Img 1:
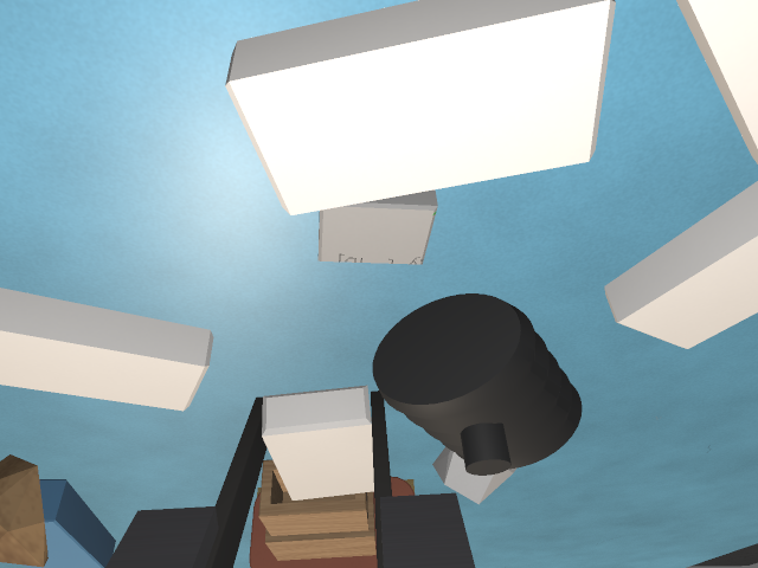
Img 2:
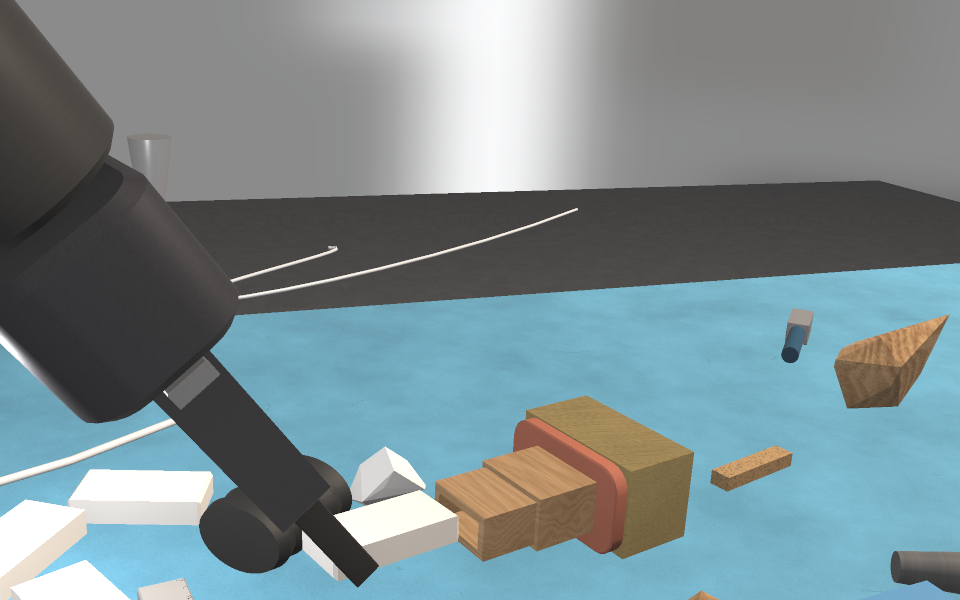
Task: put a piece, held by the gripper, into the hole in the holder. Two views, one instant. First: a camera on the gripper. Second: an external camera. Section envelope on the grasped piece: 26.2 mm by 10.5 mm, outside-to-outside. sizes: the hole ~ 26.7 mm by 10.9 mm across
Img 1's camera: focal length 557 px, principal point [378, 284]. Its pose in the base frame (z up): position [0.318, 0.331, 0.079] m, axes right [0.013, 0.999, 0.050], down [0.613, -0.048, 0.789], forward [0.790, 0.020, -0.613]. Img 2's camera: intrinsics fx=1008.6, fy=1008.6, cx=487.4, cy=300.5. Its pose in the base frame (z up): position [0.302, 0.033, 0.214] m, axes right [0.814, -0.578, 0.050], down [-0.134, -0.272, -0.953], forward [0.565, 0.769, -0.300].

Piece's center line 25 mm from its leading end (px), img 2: [384, 532]
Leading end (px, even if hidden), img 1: [334, 480]
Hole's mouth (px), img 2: [457, 520]
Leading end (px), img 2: [440, 514]
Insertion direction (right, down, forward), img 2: [0.81, -0.13, 0.56]
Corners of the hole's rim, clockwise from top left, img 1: [272, 469], [354, 465], [355, 499], [270, 504]
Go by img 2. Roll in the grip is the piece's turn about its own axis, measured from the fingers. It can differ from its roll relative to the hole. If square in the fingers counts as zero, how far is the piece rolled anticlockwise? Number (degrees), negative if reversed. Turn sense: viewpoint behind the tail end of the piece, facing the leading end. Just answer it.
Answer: 3
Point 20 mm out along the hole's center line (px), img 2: [412, 534]
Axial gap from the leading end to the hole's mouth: 3.1 mm
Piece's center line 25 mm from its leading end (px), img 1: [326, 450]
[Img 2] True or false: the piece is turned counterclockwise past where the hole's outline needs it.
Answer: True
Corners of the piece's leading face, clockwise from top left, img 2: [424, 493], [458, 516], [458, 536], [424, 512]
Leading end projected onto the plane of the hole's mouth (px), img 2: [447, 512]
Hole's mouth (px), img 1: [313, 484]
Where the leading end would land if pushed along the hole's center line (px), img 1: [334, 483]
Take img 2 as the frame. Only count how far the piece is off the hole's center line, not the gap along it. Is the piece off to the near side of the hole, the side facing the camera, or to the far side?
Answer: far
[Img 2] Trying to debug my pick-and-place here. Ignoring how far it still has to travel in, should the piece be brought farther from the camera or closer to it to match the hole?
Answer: Closer
